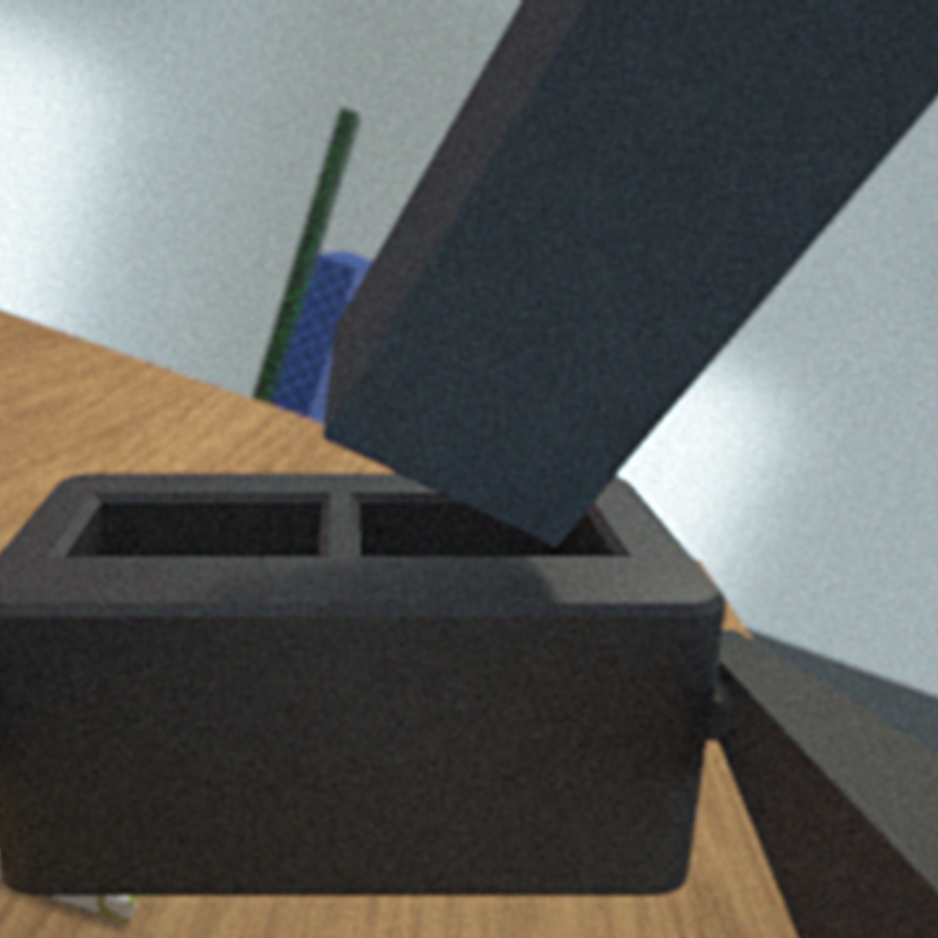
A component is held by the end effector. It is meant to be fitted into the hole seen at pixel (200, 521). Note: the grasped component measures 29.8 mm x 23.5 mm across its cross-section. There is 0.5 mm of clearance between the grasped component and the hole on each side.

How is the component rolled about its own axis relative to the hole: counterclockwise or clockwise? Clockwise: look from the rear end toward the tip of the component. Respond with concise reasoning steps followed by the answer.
Across its tip, its midline runs from [330, 384] to [542, 485]
Matched to the hole, that would run from [331, 382] to [542, 488]
So it's rolled about 2° counterclockwise
Final answer: counterclockwise

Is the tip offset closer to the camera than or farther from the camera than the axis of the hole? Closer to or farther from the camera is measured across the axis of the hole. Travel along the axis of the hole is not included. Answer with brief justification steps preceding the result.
Tip at [439, 436], hole at [200, 521]
Gap along the axis ≈ 13.0 mm
Pushed straight in, it lands at [436, 542]
Its miss has a component of 22.5 px closer to the camera
Scale that way ≈ 2.55 px/mm
Offset = 22.5 / 2.55 = 8.8 mm
Final answer: closer

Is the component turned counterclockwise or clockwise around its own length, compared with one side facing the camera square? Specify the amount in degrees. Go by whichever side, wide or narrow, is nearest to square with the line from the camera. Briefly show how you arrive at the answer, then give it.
Across its tip, its midline runs from [330, 384] to [542, 485]
Square to the camera, that would run from [339, 366] to [539, 506]
So it's rolled about 19° counterclockwise
Final answer: counterclockwise, 19 deg

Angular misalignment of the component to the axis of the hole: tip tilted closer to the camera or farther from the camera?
farther

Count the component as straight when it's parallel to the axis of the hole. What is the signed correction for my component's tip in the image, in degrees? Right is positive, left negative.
27°

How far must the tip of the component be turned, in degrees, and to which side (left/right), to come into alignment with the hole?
27 degrees, right
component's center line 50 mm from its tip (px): [723, 27]
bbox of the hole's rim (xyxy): [58, 494, 322, 553]
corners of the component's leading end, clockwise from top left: [336, 336], [535, 434], [549, 543], [324, 440]
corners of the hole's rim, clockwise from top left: [99, 494], [322, 494], [318, 553], [58, 553]
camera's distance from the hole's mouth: 14.8 cm
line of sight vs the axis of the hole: 72 deg
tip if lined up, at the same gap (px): [195, 421]
